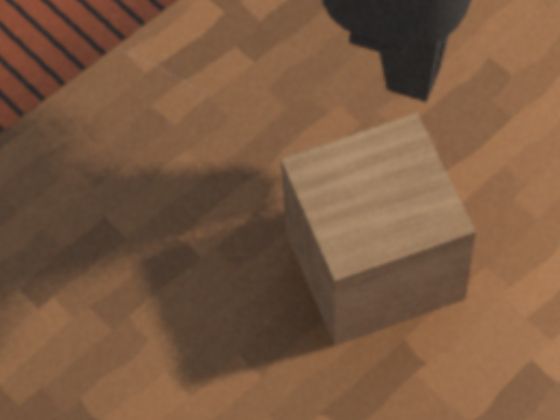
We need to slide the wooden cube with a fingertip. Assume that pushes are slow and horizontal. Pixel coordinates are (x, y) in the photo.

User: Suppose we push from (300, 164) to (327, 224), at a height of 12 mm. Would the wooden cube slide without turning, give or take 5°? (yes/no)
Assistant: no
